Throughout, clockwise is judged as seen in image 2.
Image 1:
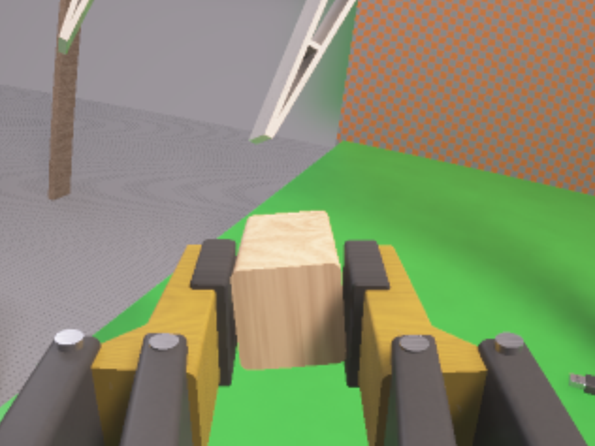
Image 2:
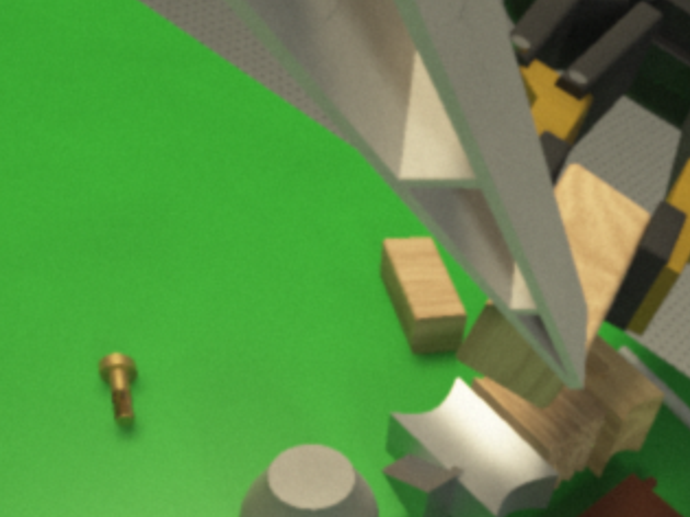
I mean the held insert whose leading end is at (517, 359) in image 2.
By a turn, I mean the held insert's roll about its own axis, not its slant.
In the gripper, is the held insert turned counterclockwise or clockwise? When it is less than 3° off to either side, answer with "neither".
Clockwise
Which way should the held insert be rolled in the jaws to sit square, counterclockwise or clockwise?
Counterclockwise
